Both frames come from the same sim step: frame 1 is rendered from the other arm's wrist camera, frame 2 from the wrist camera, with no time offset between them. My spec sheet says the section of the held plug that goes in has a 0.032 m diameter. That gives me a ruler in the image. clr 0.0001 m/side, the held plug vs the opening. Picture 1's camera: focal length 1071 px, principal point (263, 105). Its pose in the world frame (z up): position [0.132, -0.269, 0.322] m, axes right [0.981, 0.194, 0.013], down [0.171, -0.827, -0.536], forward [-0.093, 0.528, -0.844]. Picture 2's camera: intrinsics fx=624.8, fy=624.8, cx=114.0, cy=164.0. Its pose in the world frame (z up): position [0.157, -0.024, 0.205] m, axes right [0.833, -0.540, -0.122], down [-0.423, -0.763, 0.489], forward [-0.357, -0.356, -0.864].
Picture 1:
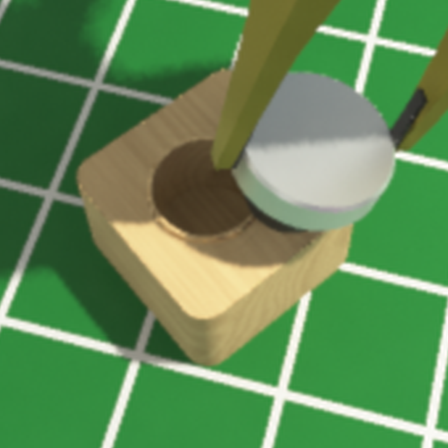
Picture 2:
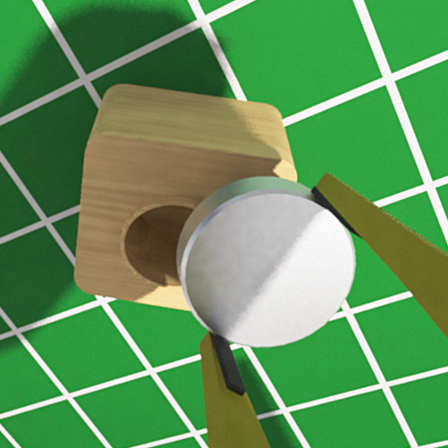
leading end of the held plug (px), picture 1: (285, 196)
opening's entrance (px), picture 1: (206, 186)
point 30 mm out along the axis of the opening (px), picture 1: (202, 133)
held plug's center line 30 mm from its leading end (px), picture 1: (316, 140)
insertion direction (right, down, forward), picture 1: [-0.01, 0.54, 0.84]
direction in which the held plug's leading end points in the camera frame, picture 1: [-0.26, 0.57, 0.78]
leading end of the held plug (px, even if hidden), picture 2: (242, 225)
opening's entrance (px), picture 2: (174, 247)
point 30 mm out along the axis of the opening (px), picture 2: (169, 312)
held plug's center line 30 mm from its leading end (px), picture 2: (267, 270)
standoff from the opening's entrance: 3.3 mm
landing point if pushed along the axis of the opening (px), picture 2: (241, 219)
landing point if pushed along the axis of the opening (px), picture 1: (284, 201)
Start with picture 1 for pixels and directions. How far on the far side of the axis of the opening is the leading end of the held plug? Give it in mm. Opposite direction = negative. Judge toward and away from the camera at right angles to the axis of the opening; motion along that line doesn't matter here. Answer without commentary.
-5.2
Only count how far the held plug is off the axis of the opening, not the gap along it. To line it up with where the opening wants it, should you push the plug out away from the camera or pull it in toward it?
Push out
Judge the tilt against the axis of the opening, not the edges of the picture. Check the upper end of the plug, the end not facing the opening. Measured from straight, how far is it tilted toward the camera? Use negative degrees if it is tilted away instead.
-3°
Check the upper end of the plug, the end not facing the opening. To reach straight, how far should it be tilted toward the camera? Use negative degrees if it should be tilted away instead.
3°
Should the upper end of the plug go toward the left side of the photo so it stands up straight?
Yes
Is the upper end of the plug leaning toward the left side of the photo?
No
